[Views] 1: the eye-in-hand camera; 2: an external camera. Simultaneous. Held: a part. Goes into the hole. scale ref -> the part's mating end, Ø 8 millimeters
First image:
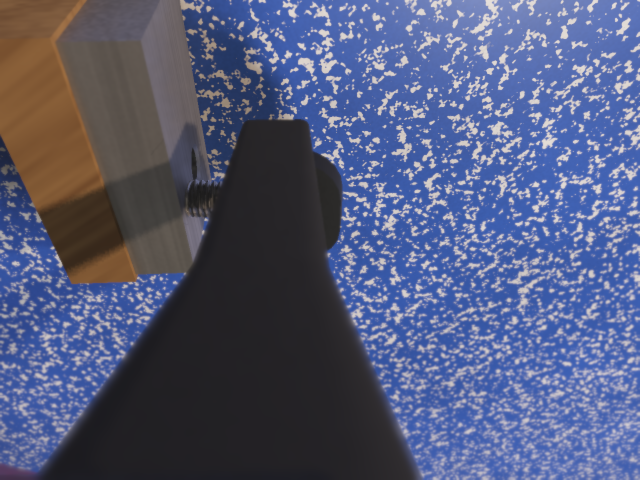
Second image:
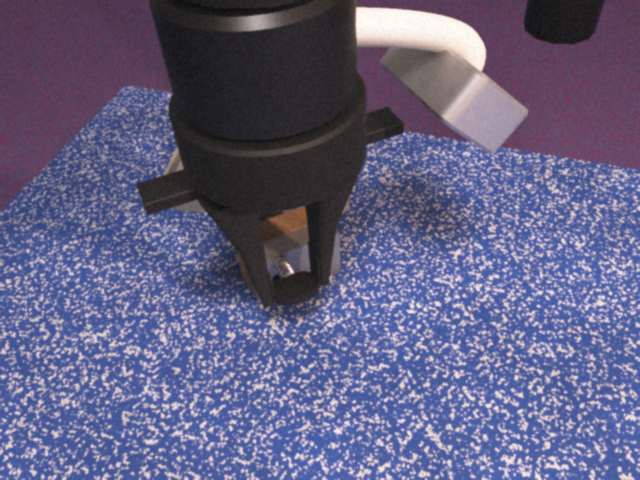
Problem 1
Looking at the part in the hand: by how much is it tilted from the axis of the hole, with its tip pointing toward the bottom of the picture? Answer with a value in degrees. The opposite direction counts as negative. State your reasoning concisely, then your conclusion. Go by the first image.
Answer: Tip at (190, 198)
30 mm back along its center line: (335, 208)
If it were straight, that would be at (335, 194)
The difference has a component of 13.4 px toward the bottom of the picture
At about 4.9 px/mm, that's 13.4 / 4.9 = 2.7 mm
Its tail end leans asin(2.7 / 30) = 5° that way, so its tip points toward the top of the picture
Answer: -5
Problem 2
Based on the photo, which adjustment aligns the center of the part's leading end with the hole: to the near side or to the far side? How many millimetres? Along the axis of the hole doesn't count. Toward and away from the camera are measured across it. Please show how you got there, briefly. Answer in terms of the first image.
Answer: The first image: tip at (190, 198), hole at (196, 166)
The second image: tip at (280, 263), hole at (279, 278)
Let g be the gap along the axis, d the offset away from the first image's camera, and s the offset downward in the first image
s ≈ 6.8 mm
In the first image it looks -1.5 mm out along the axis: 0.98 g + 0.19 d - 0.01 s = -1.5
In the second image it looks 4.1 mm across the axis (right is positive): -0.75 d - 0.66 s = 4.1
Solving: g = 0.8 mm, d = -11.5 mm
Answer: 11.5 mm to the far side
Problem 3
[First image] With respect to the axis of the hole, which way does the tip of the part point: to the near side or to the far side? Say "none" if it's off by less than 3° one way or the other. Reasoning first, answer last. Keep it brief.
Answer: If it were straight, the part would be seen about 78° from end-on
It's seen about 72° from end-on
Its tail end leans 78 - 72 = 6° to the near side, so its tip points to the far side
Answer: far side
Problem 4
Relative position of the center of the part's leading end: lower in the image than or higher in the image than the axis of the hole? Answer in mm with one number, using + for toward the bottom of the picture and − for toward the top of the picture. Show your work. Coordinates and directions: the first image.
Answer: Tip at (190, 198), hole at (196, 166)
Gap along the axis ≈ 0.7 mm
Pushed straight in, it lands at (187, 198)
Its miss has a component of 31.8 px toward the bottom of the picture
Scale that way ≈ 4.67 px/mm
Offset = 31.8 / 4.67 = 6.8 mm
Answer: 6.8
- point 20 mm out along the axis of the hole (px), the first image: (284, 163)
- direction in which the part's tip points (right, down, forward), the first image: [-0.99, -0.07, 0.08]
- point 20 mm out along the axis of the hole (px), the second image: (293, 304)
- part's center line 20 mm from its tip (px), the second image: (293, 285)
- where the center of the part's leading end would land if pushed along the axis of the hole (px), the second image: (279, 262)
